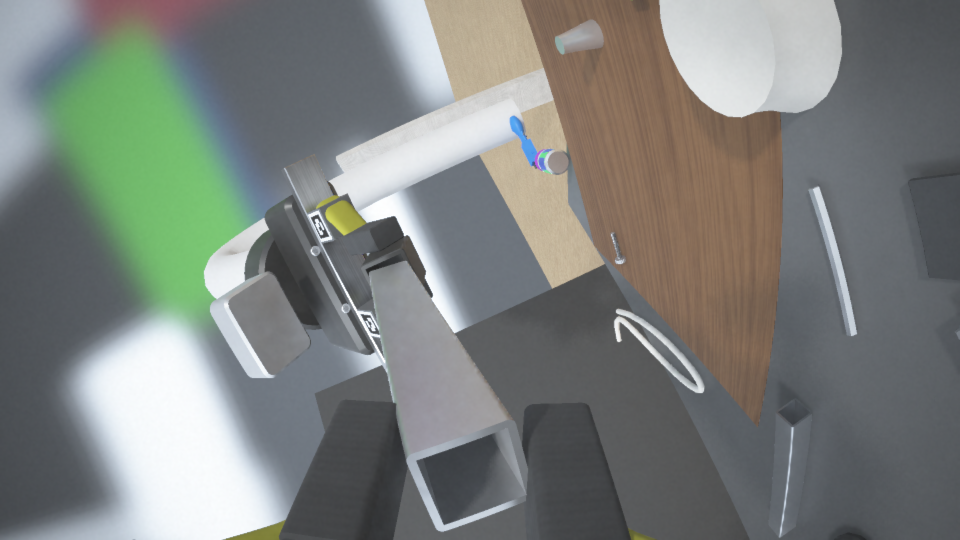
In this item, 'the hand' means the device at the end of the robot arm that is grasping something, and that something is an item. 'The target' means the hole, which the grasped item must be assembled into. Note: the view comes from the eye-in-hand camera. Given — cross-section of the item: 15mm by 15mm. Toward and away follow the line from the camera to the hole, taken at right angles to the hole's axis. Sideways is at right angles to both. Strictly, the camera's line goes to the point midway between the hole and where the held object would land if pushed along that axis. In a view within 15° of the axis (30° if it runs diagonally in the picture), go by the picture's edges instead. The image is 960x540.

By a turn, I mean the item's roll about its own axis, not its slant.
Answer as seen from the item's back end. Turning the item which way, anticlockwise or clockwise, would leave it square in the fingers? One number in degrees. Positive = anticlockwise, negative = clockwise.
-15

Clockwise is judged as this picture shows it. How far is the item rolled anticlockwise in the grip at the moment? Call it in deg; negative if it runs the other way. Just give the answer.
+15

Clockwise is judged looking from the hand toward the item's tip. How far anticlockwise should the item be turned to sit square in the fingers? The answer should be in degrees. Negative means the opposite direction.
-15
